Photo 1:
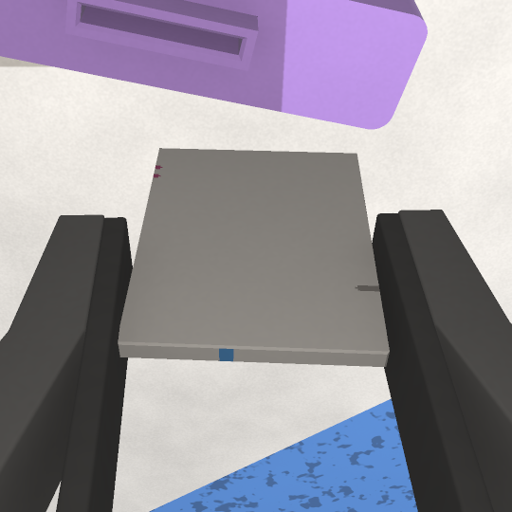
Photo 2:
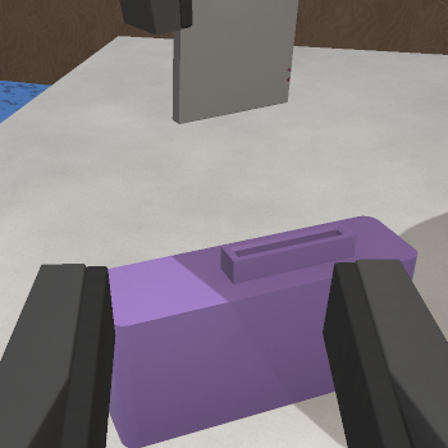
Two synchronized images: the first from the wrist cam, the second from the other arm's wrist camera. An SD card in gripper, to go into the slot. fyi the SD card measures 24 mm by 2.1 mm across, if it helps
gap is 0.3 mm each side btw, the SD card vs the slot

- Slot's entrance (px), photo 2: (289, 240)
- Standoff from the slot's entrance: 30.0 mm
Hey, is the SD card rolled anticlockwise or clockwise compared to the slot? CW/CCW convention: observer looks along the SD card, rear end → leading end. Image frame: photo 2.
Anticlockwise
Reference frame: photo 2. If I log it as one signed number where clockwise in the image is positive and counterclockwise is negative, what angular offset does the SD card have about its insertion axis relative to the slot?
-12°
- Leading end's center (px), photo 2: (232, 111)
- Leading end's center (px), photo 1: (257, 157)
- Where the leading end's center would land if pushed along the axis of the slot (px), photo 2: (229, 255)
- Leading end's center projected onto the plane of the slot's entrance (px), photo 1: (252, 47)
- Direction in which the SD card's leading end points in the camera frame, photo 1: [0.05, -0.66, 0.75]
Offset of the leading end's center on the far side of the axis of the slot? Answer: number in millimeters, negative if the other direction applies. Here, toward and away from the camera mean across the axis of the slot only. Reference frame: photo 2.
-6.9
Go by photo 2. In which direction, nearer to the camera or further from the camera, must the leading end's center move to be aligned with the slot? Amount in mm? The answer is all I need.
Further, 6.9 mm
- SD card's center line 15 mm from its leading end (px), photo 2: (237, 23)
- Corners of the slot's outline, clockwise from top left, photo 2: (233, 249), (337, 226), (344, 232), (238, 255)
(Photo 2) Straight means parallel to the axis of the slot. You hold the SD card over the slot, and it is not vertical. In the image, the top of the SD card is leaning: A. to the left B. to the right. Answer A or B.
B
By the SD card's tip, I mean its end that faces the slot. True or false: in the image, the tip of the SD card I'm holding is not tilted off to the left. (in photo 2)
False
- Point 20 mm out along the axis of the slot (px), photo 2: (296, 150)
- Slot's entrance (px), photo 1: (161, 32)
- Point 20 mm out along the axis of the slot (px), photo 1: (150, 98)
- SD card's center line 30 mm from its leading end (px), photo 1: (252, 339)
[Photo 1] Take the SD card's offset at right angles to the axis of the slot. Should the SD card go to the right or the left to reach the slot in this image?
The left
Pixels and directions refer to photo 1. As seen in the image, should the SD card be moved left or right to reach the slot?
Left
